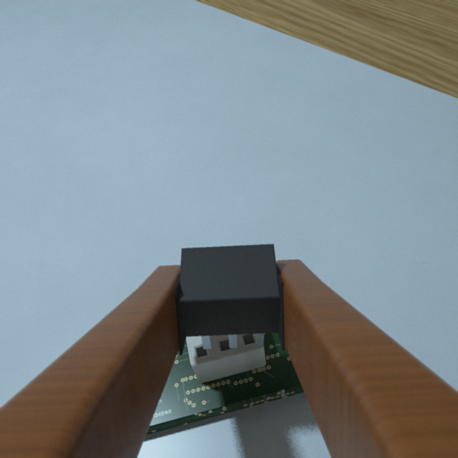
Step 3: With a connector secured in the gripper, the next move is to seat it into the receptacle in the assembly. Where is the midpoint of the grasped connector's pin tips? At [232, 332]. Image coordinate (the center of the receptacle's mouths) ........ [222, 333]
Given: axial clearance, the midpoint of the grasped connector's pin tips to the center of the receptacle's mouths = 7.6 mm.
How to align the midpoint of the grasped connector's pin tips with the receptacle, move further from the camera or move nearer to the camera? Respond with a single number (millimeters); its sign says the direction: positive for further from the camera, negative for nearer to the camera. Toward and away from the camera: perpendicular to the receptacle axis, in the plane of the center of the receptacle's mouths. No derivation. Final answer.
4.4

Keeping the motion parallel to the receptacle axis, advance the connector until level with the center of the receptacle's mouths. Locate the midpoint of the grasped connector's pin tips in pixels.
[235, 342]

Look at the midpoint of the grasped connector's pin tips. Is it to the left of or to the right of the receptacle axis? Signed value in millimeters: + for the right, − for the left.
3.4

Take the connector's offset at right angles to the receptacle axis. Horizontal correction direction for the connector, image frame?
left

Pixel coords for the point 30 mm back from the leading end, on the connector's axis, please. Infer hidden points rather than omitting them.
[228, 277]

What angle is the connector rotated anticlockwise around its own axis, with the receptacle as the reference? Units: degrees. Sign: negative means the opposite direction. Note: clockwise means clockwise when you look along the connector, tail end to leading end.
-11.0

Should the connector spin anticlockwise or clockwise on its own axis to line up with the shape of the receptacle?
anticlockwise

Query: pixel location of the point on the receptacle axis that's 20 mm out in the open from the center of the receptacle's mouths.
[214, 303]

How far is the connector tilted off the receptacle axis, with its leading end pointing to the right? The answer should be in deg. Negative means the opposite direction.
-4.4

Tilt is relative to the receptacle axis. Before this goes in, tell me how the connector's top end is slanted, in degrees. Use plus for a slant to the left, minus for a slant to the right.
-4.4°

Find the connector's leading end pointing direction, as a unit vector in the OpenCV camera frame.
[0.04, 0.66, 0.75]

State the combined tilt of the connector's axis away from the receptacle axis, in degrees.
4.4 deg
